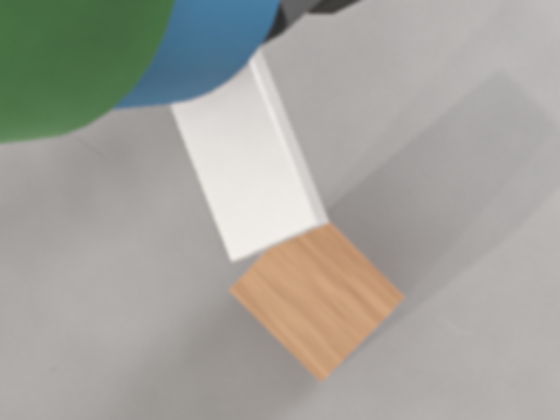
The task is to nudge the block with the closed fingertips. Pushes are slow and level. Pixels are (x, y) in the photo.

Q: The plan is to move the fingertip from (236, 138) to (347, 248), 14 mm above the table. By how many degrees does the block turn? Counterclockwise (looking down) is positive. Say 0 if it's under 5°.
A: -18
